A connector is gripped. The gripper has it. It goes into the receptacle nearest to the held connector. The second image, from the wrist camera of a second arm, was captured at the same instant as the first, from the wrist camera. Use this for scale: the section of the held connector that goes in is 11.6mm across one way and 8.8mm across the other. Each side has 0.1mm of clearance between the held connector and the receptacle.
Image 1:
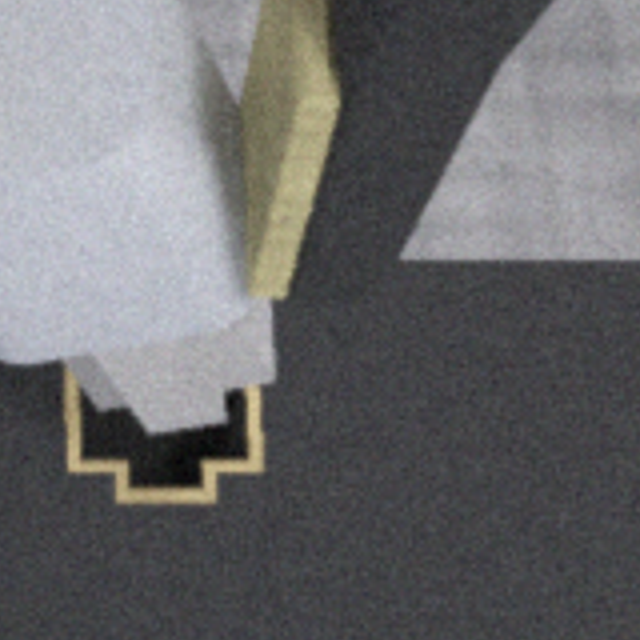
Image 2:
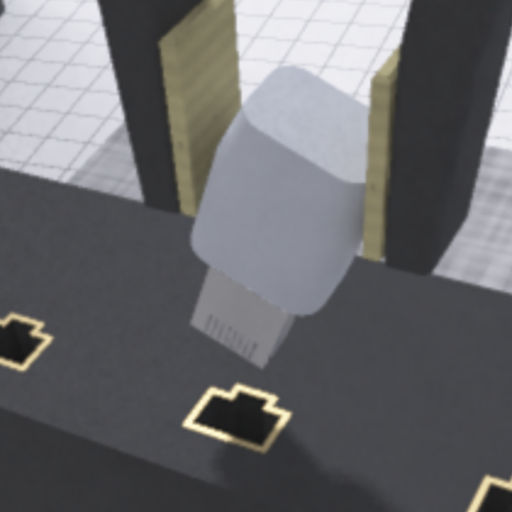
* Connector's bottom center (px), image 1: (185, 351)
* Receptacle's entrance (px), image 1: (163, 416)
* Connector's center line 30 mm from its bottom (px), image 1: (37, 121)
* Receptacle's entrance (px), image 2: (236, 419)
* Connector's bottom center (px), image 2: (237, 332)
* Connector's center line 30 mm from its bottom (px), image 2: (308, 158)
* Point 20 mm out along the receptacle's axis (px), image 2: (226, 312)
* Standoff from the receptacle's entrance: 14.7 mm
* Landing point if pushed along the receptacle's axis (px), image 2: (243, 409)
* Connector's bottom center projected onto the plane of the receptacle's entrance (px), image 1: (164, 446)

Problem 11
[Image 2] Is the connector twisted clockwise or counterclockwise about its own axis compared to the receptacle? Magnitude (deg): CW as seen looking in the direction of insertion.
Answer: 0 deg

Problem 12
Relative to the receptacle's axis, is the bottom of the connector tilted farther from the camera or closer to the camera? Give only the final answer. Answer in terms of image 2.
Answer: Farther

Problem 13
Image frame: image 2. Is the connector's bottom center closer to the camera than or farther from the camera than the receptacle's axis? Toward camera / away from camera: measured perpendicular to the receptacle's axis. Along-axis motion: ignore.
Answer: Farther

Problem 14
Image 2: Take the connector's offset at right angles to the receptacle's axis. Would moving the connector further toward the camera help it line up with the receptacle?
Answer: Yes
